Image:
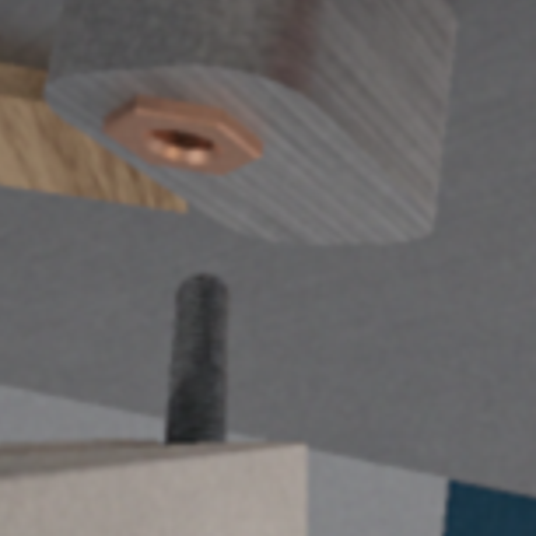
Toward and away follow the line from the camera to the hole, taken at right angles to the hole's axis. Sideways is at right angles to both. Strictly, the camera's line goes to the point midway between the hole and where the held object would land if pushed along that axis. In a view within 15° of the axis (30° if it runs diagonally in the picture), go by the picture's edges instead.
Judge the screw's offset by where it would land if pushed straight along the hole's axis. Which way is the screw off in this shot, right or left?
It's off to the right.
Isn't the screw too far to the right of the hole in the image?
Yes
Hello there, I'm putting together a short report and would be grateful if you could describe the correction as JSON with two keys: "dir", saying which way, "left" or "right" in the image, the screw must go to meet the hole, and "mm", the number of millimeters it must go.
{"dir": "left", "mm": 5}
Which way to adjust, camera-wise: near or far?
Near.
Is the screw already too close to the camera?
No
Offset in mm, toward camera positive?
-2 mm
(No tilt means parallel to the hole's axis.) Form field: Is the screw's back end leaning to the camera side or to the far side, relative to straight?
The back end leans 34° to the camera side.
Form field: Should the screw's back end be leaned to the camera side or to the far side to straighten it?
The back end should be leaned 34° to the far side.
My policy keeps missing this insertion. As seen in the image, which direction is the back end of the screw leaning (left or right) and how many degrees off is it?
Right, 3 degrees
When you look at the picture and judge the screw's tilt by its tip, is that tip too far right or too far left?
The tip is too far left.
